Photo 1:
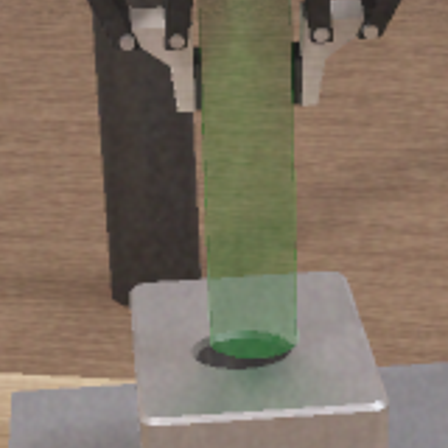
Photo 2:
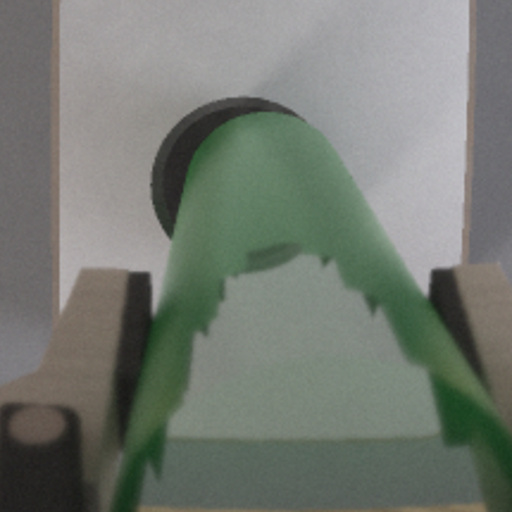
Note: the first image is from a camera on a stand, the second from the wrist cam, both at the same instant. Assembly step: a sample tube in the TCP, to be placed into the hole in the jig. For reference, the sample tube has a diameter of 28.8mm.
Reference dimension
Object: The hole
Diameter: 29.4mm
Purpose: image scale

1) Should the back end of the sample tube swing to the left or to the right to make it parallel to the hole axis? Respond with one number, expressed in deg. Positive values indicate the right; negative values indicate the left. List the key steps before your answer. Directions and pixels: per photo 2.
Tip at (265, 189)
50 mm back along its center line: (277, 262)
If it were straight, that would be at (271, 268)
The difference has a component of 5.6 px to the right
At about 7.5 px/mm, that's 5.6 / 7.5 = 0.7 mm
Its back end leans asin(0.7 / 50) = 1° that way, so its tip points to the left
Final answer: -1
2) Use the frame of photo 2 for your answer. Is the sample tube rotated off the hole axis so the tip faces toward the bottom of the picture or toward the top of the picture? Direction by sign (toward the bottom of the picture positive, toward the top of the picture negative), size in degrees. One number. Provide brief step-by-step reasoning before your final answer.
Tip at (265, 189)
50 mm back along its center line: (277, 262)
If it were straight, that would be at (271, 268)
The difference has a component of 6.0 px toward the top of the picture
At about 7.03 px/mm, that's 6.0 / 7.03 = 0.9 mm
Its back end leans asin(0.9 / 50) = 1° that way, so its tip points toward the bottom of the picture
Final answer: 1
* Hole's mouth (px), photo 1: (241, 349)
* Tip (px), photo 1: (253, 344)
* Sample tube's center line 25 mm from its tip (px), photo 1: (251, 271)
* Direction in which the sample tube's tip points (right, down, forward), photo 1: [0.03, 0.89, 0.45]
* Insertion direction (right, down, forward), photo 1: [0.04, 0.88, 0.46]
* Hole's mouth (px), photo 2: (242, 186)
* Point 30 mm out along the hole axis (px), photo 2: (241, 227)
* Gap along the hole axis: 1.5 mm
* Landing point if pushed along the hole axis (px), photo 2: (265, 187)
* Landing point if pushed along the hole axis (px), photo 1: (254, 348)
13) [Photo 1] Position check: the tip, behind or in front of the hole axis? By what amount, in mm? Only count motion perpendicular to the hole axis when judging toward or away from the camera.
0.1 mm behind
